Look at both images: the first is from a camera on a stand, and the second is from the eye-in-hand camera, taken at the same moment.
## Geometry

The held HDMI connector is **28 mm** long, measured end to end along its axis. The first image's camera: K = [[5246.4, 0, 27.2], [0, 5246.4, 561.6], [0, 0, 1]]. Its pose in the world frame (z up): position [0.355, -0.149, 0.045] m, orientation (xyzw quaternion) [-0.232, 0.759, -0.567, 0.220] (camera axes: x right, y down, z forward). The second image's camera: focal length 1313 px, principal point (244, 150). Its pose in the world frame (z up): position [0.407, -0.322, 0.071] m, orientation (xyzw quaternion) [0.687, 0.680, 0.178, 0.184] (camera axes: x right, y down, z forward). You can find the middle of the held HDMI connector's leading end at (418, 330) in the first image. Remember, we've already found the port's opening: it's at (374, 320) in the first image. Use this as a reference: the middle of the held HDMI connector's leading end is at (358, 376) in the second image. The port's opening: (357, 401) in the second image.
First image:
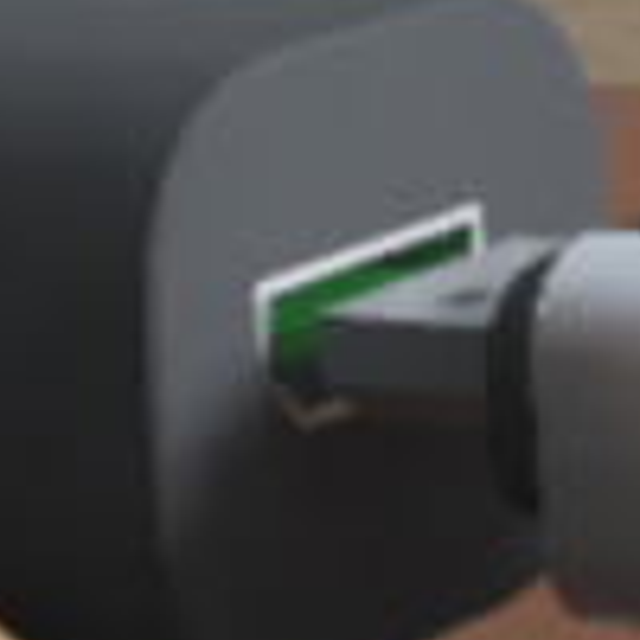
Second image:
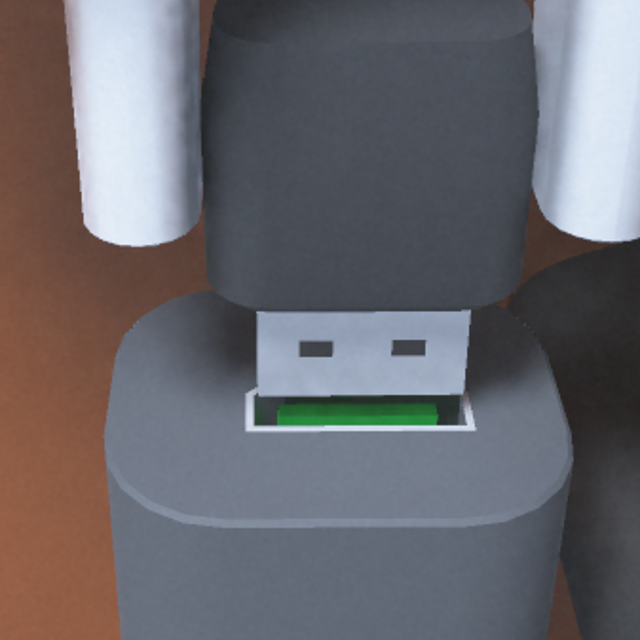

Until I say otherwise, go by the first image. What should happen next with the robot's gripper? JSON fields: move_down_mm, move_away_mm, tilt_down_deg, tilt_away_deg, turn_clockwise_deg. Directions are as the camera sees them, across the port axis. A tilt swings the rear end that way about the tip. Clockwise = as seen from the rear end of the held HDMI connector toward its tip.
{"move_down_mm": -0.2, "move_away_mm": -0.1, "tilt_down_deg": 0, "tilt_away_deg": 0, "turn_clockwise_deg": 0}
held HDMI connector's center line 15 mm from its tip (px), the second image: (364, 193)
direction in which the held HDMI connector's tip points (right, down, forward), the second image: [0.02, 0.87, 0.50]
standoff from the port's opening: 2.0 mm
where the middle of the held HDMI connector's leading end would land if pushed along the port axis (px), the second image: (357, 399)
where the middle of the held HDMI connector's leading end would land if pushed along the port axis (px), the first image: (374, 326)
